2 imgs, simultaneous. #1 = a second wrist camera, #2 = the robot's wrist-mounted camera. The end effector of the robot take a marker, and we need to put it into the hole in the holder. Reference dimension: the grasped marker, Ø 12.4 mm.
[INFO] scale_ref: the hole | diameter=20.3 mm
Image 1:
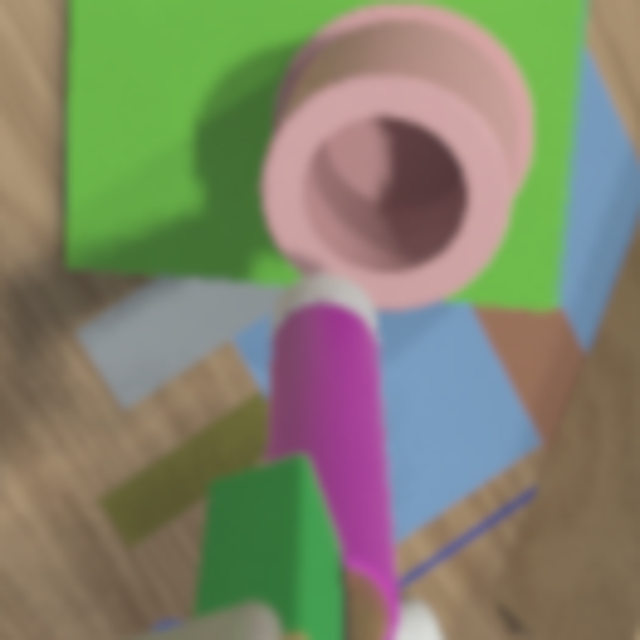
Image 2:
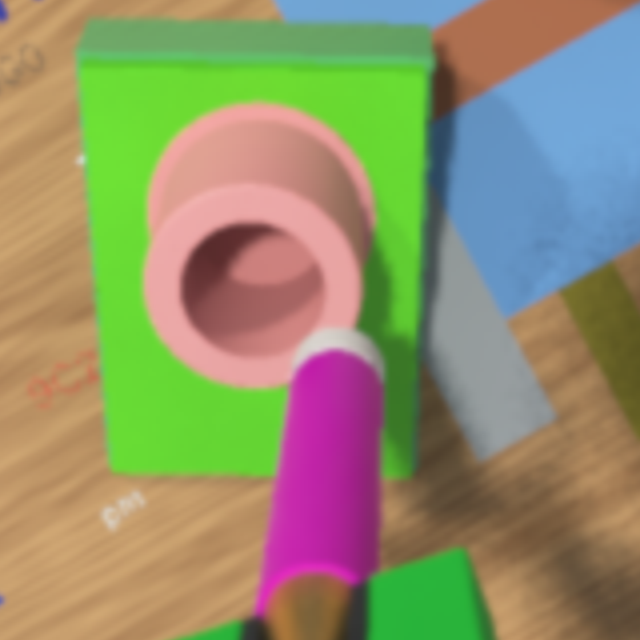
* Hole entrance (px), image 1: (385, 195)
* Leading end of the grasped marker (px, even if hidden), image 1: (323, 320)
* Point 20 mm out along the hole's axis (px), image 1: (369, 253)
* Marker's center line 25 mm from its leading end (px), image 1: (325, 404)
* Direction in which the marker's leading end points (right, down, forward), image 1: [0.00, -0.34, 0.94]
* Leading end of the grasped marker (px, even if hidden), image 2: (338, 369)
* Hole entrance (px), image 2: (252, 291)
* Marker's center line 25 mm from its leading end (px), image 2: (332, 438)
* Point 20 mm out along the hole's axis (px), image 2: (244, 356)
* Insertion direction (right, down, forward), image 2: [0.00, -0.60, 0.80]
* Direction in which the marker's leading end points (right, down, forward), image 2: [0.01, -0.50, 0.86]
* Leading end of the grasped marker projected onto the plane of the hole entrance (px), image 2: (339, 330)
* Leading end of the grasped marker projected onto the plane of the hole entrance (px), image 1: (334, 284)
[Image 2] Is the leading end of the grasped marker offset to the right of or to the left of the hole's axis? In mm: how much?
12.4 mm right
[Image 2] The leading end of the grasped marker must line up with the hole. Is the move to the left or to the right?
Left
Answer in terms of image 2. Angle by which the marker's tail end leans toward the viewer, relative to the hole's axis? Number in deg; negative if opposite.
7
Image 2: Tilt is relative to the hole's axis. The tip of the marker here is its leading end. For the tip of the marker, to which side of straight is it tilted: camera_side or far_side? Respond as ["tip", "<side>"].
["tip", "far_side"]
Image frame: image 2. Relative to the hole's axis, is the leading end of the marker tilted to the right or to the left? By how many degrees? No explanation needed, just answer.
2 degrees right
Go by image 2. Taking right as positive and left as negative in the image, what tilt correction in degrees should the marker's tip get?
-2°
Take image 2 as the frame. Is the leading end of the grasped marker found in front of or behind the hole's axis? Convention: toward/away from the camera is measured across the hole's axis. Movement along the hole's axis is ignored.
Behind
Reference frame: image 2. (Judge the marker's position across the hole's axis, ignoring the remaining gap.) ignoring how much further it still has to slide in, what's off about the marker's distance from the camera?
it's too far
